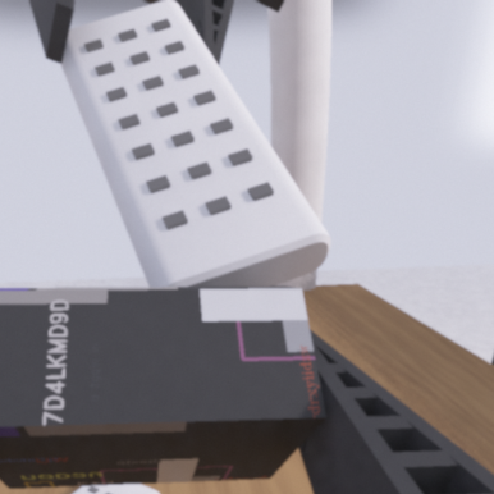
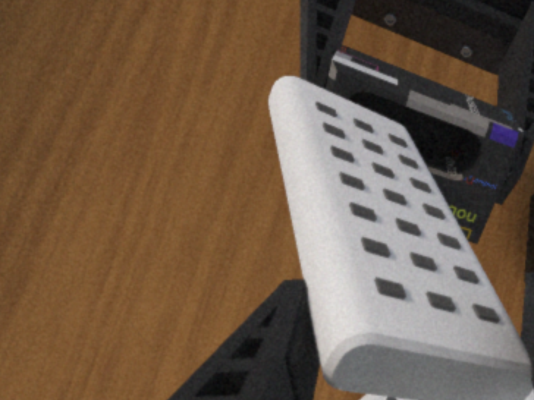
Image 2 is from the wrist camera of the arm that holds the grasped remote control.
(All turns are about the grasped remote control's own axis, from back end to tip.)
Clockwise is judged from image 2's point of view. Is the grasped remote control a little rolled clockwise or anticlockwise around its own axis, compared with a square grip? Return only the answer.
Clockwise

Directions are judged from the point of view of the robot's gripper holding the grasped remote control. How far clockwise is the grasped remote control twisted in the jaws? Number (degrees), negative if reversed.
30
